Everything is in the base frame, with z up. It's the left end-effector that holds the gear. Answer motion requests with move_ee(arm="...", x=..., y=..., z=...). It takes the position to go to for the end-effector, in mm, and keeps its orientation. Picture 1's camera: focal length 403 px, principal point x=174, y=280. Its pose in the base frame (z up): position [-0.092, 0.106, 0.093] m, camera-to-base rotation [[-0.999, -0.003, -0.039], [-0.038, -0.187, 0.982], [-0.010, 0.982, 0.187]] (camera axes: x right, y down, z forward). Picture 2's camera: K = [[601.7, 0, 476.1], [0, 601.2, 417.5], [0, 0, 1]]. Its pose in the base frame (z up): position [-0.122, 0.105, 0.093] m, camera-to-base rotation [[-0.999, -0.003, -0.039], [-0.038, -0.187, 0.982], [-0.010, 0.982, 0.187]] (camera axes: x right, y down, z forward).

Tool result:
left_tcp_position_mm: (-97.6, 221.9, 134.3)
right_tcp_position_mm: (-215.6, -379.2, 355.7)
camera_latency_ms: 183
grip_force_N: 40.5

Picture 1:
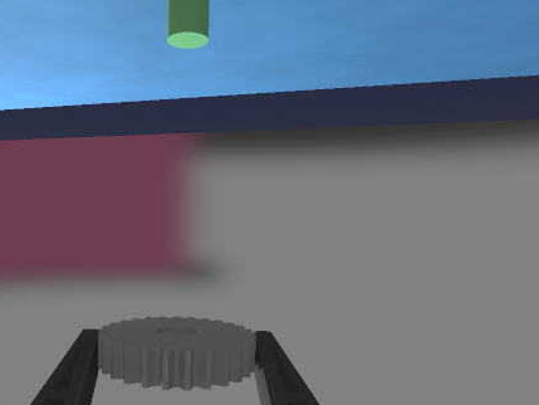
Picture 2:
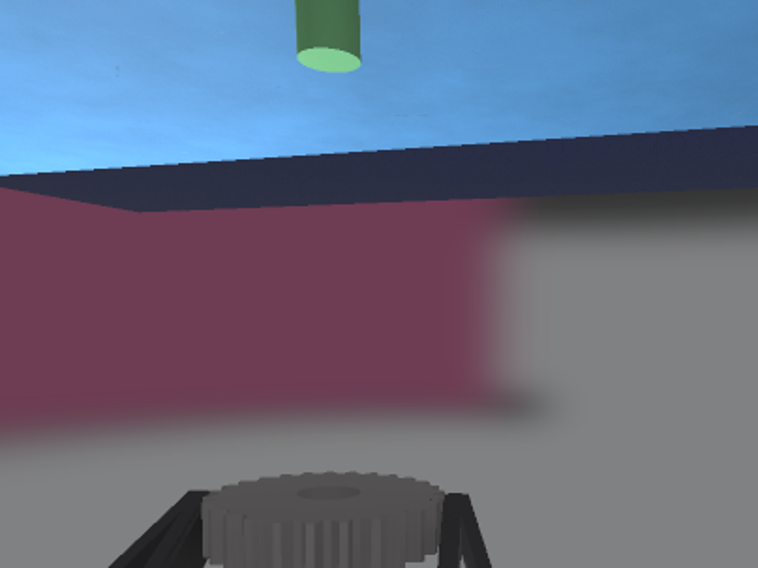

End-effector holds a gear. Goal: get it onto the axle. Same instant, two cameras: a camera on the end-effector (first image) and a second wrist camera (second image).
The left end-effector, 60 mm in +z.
move_ee(arm="left", x=-97.6, y=221.9, z=194.3)
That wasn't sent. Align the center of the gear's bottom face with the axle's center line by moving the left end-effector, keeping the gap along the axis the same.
move_ee(arm="left", x=-99.7, y=225.7, z=134.3)
